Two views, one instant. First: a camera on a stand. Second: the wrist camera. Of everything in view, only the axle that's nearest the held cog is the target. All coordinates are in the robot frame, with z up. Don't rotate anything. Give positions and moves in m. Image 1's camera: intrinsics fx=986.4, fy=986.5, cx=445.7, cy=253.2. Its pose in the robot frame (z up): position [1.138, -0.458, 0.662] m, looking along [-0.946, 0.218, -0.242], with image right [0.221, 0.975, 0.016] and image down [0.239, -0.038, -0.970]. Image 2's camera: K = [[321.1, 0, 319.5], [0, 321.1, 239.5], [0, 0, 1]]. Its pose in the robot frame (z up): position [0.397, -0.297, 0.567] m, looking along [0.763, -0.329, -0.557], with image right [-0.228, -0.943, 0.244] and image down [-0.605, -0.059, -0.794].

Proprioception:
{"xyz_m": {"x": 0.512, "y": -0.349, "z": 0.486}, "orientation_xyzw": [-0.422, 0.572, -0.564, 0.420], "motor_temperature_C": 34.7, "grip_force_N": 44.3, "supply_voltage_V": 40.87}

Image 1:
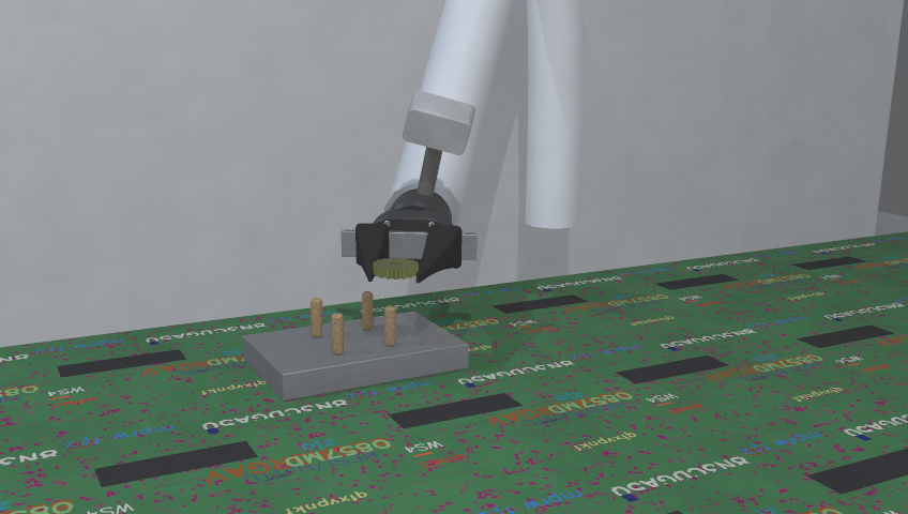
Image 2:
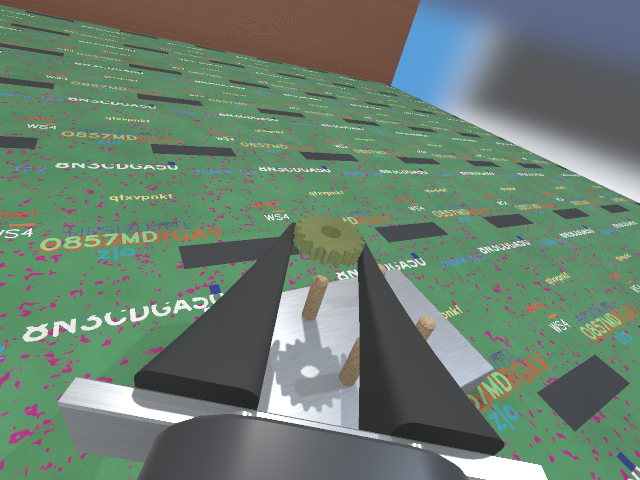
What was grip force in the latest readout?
44.3 N
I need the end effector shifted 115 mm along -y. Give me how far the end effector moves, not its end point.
{"x": 0.000, "y": -0.115, "z": 0.000}
